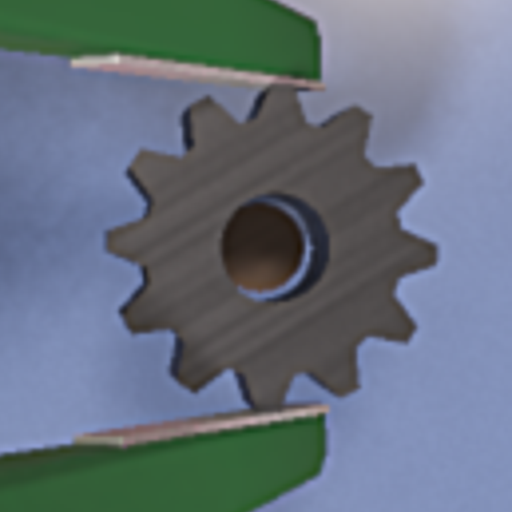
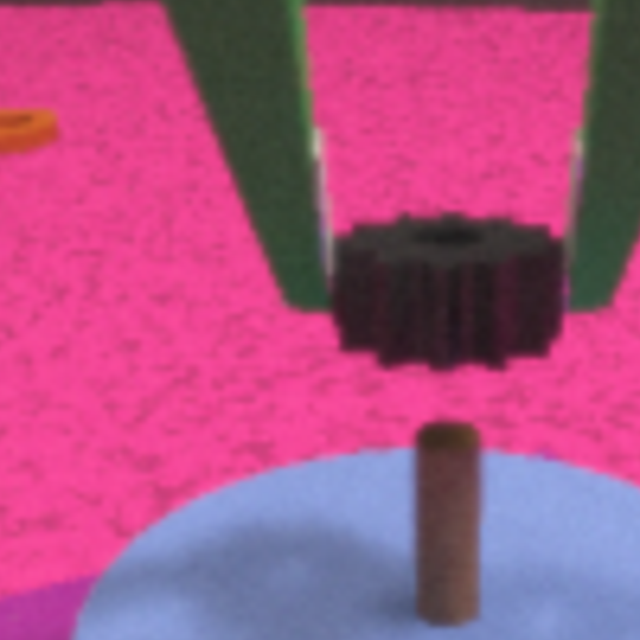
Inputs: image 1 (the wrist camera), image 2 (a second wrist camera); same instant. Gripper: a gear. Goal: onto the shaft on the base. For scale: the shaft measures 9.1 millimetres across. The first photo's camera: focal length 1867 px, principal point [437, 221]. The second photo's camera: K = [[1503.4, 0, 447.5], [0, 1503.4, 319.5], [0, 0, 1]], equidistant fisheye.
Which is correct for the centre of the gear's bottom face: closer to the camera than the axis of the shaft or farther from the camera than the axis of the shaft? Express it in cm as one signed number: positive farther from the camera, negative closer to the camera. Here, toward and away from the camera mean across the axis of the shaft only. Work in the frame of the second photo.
0.01
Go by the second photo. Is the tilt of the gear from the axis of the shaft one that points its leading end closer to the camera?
Yes
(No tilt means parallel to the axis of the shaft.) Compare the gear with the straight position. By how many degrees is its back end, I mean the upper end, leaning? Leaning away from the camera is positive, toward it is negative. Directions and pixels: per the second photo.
+6.5°
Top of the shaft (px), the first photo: [260, 247]
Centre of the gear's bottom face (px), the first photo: [260, 248]
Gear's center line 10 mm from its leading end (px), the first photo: [271, 247]
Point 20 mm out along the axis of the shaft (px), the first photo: [257, 247]
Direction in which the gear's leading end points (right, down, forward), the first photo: [-0.20, 0.02, 0.98]
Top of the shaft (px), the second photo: [447, 435]
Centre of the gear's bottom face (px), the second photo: [448, 338]
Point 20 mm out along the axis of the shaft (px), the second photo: [447, 292]
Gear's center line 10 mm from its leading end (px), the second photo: [447, 261]
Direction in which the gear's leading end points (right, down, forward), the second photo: [0.00, 0.95, 0.30]
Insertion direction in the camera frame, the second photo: [0.00, 0.91, 0.40]
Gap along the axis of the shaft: 1.38 cm
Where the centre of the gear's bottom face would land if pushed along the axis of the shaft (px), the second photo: [448, 434]
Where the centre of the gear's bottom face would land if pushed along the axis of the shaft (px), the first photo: [261, 248]
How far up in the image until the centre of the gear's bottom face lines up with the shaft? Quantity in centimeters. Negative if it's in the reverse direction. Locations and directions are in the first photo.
0.00
